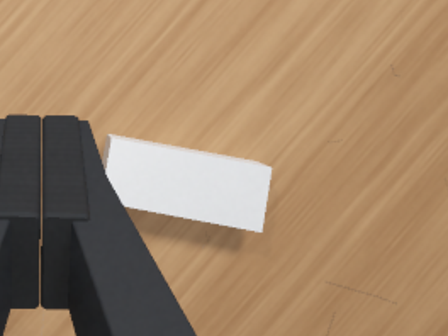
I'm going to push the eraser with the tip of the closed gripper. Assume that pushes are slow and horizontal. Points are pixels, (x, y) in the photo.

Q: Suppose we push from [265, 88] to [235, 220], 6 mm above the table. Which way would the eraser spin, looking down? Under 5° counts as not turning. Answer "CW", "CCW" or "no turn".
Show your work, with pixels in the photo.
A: In the photo, it goes mostly down.
The center of mass is at [181, 180].
The push's line passes right of the center of mass.
Pushing down, right of the center of mass, turns it clockwise.
Answer: CW
